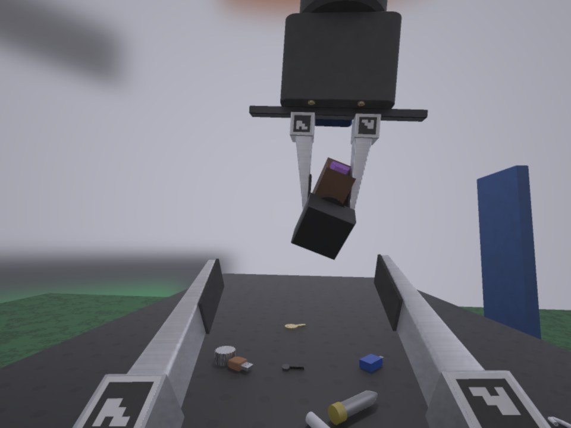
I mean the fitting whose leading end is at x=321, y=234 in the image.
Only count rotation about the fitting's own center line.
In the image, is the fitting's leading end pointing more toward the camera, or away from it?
toward
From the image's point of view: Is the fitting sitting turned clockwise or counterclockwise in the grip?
clockwise
